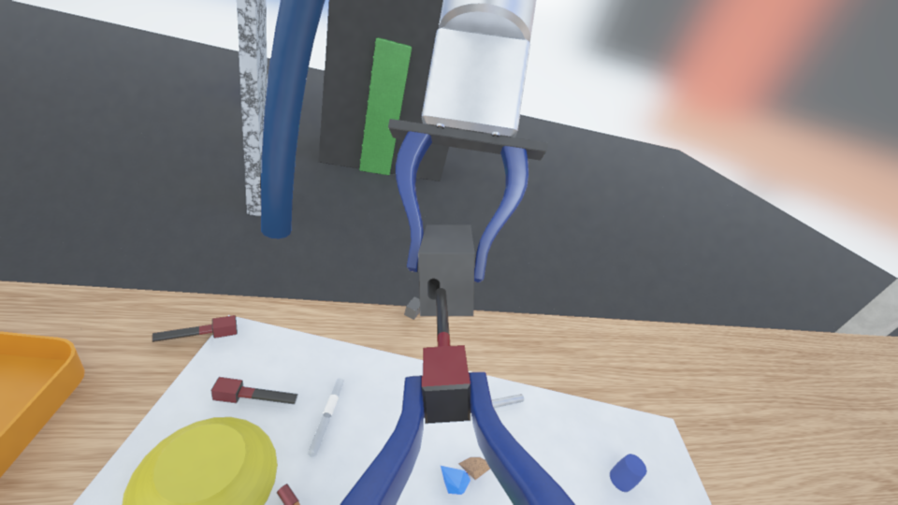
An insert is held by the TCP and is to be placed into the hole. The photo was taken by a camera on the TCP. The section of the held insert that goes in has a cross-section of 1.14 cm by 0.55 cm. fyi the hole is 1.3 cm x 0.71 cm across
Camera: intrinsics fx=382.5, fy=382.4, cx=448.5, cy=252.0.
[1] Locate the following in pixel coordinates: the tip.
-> (441, 297)

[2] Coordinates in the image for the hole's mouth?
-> (433, 289)

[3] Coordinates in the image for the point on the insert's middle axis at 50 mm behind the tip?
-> (444, 356)

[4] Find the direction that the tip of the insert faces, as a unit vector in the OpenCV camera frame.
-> [-0.04, -0.36, 0.93]

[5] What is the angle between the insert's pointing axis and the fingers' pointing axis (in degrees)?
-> 0.0°

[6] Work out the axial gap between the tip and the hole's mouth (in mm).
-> 12 mm

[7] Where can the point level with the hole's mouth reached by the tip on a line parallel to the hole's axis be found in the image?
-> (442, 288)

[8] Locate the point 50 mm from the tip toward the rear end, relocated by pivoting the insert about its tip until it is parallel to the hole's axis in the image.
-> (436, 351)

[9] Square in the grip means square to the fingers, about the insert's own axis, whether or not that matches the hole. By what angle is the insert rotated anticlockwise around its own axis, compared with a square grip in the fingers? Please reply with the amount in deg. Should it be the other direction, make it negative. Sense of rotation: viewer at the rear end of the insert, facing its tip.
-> 0.0

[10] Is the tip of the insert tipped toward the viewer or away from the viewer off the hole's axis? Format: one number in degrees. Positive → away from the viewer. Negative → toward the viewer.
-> -2.3

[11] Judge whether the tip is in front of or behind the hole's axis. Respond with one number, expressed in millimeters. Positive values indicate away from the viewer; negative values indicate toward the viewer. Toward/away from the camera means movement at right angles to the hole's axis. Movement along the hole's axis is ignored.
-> -1

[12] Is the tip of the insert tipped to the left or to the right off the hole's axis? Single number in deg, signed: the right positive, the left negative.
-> -3.9

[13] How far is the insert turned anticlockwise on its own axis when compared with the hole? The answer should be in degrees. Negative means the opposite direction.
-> 2.1

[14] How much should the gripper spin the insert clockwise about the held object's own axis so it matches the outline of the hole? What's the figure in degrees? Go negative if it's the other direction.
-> 2.1
